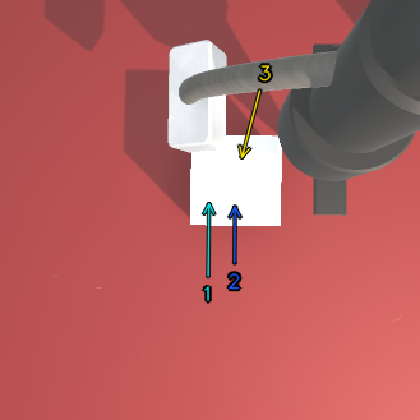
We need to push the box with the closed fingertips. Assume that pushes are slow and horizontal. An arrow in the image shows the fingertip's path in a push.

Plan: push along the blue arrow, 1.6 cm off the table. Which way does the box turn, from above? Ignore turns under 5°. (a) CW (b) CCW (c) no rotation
c
